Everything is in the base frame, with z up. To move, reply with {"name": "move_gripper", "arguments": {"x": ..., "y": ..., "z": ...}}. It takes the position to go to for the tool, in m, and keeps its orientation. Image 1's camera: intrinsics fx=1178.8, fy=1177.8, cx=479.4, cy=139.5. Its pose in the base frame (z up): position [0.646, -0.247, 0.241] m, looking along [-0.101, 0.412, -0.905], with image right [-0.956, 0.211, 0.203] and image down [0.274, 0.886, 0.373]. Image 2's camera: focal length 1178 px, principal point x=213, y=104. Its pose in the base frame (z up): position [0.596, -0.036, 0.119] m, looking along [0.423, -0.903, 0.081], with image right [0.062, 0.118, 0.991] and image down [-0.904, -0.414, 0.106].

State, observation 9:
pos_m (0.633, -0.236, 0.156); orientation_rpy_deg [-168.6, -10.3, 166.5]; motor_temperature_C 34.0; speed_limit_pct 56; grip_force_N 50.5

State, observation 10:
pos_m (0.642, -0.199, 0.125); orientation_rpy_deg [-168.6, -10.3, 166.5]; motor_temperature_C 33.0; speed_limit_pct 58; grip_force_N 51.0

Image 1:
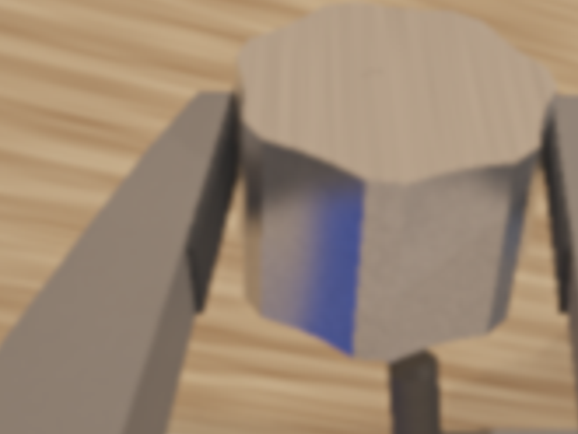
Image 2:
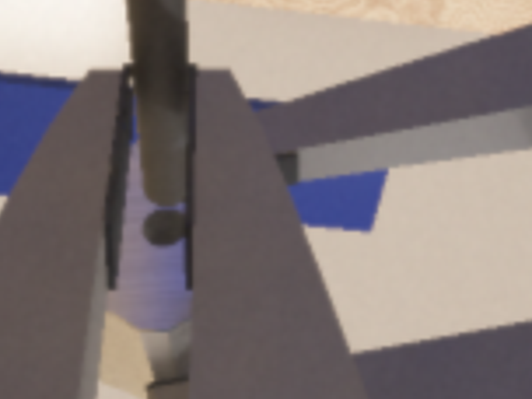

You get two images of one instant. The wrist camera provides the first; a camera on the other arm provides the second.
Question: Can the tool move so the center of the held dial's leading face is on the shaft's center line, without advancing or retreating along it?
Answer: {"name": "move_gripper", "arguments": {"x": 0.639, "y": -0.198, "z": 0.126}}
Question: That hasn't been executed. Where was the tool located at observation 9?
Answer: (0.633, -0.236, 0.156)
